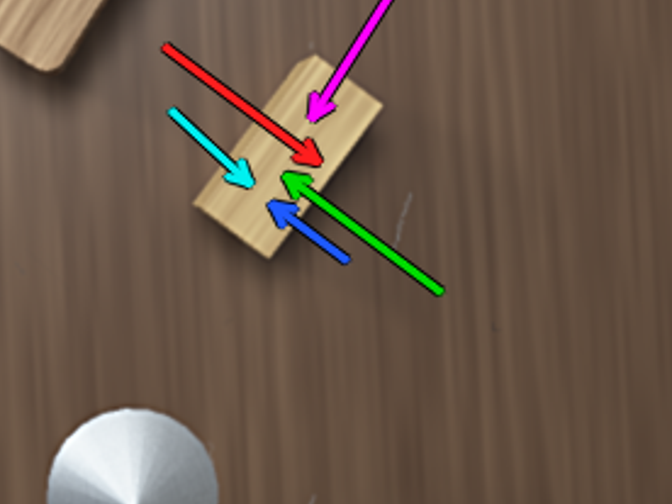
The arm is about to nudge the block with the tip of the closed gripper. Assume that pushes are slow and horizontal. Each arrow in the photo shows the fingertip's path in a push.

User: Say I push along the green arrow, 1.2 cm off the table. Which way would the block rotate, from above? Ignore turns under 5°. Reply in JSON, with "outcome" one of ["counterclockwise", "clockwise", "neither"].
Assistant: {"outcome": "clockwise"}

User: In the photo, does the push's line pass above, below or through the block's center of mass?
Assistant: Below it

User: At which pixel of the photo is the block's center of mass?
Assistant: (284, 156)

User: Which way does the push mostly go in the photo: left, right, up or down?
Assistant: left
